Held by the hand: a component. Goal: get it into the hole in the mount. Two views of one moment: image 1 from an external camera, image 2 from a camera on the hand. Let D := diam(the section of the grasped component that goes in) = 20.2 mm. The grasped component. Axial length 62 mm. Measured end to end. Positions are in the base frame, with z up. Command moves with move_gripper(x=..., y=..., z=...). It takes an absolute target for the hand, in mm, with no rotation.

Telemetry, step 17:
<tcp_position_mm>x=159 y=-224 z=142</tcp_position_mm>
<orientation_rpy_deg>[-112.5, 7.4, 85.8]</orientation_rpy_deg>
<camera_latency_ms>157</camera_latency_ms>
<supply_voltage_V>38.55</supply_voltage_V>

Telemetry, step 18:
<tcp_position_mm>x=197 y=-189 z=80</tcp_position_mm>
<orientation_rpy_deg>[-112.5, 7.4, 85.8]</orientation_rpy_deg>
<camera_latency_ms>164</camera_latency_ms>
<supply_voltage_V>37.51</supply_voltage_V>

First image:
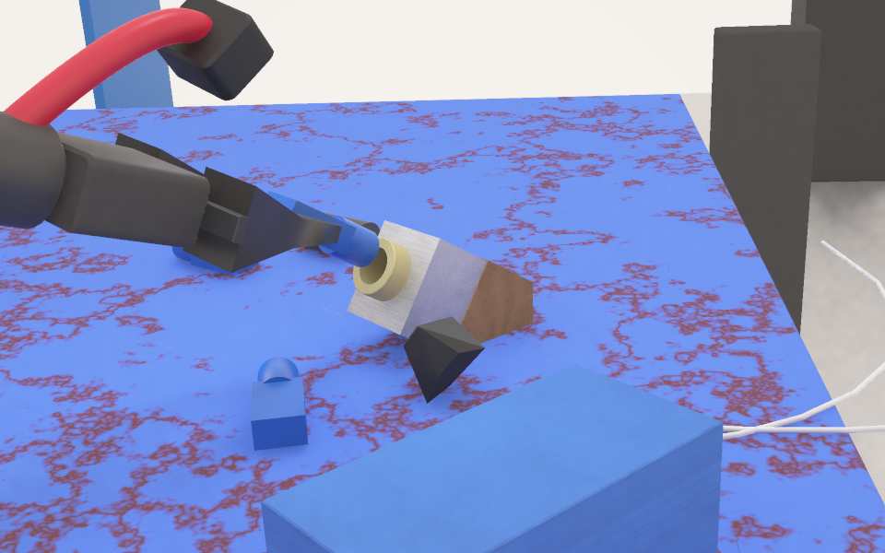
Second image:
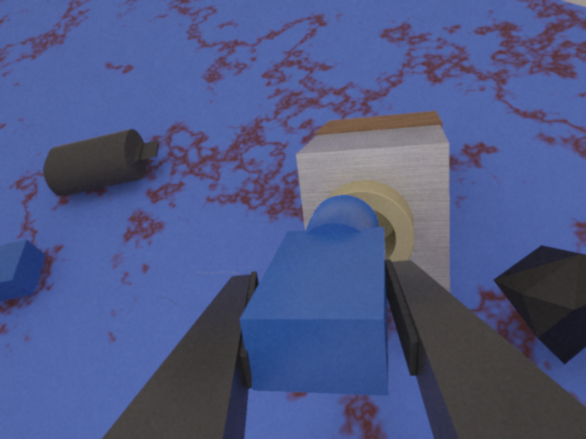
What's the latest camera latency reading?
164 ms

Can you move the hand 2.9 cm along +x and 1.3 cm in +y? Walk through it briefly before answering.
Now at x=197 y=-189 z=80
Move by x=29 y=13 z=0
x: 197 + 29 = 226
y: -189 + 13 = -176
z: 80 + 0 = 80
Final answer: move_gripper(x=226, y=-176, z=80)

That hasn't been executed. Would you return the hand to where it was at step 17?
move_gripper(x=159, y=-224, z=142)
